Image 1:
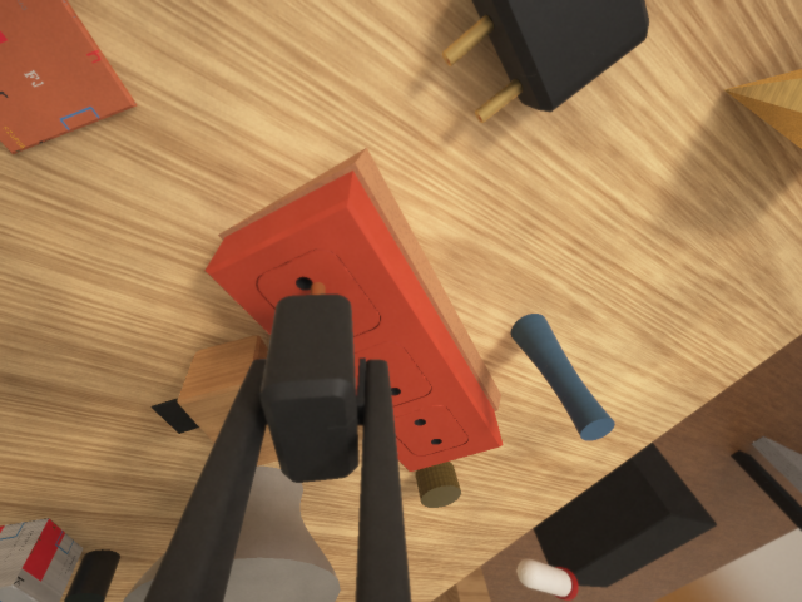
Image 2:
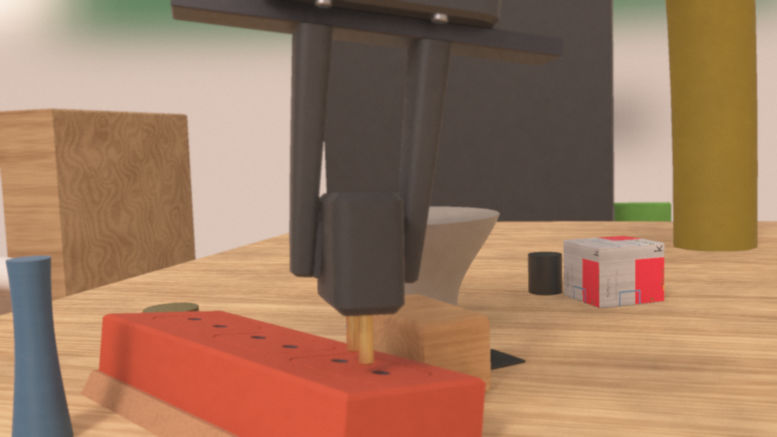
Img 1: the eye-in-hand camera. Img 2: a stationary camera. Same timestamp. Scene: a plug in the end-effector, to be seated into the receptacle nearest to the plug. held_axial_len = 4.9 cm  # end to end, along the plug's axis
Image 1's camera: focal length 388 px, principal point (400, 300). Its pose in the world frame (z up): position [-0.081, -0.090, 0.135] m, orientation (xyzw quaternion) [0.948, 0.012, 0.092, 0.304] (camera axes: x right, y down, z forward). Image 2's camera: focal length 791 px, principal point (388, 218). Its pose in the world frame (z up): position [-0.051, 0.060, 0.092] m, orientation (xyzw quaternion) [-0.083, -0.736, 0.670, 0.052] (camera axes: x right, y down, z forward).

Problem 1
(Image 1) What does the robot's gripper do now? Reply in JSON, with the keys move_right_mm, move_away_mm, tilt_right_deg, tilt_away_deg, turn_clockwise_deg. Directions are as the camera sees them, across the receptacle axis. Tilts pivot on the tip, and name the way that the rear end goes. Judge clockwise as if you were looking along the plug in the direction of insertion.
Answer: {"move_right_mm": -0.2, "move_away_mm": -0.3, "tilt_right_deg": -5, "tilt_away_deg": 2, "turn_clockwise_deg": -29}
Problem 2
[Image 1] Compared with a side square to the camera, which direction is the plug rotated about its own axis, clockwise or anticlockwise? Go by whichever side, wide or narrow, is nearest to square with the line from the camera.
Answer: Anticlockwise
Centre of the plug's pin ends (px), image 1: (320, 309)
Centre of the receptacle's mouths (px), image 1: (321, 303)
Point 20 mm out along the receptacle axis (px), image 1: (312, 346)
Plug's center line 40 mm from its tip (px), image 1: (316, 411)
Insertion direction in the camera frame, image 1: [-0.04, -0.64, 0.77]
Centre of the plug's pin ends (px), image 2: (359, 357)
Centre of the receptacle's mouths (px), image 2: (359, 366)
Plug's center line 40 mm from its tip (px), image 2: (357, 223)
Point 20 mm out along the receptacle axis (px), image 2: (364, 299)
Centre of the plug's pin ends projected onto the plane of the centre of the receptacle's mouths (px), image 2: (359, 366)
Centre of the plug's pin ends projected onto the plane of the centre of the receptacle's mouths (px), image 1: (321, 304)
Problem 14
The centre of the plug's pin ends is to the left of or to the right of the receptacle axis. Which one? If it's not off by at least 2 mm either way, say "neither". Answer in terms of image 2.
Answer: neither
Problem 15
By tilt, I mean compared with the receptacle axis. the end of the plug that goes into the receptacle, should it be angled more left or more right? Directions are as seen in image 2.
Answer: left
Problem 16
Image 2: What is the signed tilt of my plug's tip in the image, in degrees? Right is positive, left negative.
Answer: 5°
